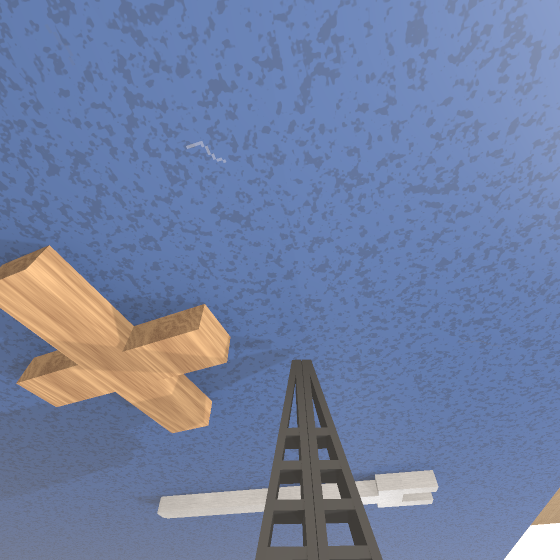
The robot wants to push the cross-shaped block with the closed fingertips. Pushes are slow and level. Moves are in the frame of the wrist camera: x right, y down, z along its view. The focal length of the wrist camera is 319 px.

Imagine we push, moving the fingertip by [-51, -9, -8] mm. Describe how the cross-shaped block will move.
It slides, and turns counterclockwise by about 15° (seen from above).

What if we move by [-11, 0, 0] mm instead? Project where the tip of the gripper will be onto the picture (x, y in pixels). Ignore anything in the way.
[274, 364]

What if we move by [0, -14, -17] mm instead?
[304, 336]
